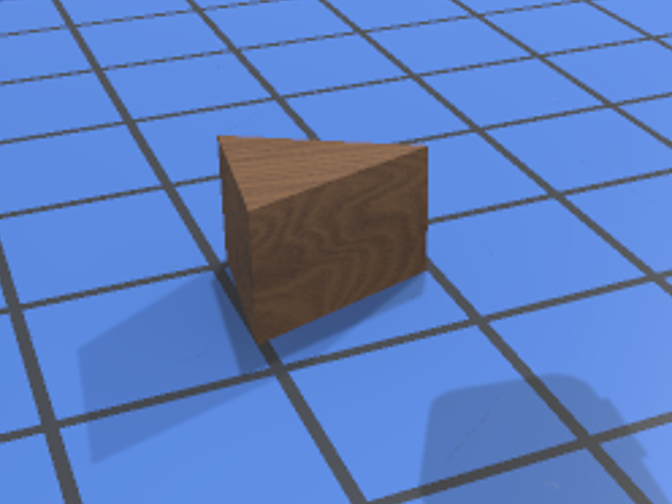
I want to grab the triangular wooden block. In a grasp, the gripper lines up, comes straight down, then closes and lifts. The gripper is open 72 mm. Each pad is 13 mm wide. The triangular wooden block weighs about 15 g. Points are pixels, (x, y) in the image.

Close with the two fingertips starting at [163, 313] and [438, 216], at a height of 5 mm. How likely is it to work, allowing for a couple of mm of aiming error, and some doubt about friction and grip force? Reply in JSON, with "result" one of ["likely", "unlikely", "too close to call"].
{"result": "too close to call"}
